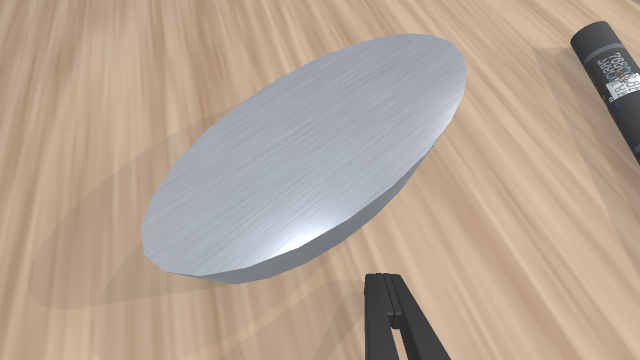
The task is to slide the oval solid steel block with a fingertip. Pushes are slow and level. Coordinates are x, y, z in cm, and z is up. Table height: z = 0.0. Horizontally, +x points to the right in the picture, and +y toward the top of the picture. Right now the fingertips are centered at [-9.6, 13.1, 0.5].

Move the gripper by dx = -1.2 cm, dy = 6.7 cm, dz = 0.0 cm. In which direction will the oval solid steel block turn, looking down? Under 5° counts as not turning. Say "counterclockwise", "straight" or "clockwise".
counterclockwise

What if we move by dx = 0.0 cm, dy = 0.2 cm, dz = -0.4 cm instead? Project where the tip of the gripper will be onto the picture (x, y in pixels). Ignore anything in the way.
[377, 275]
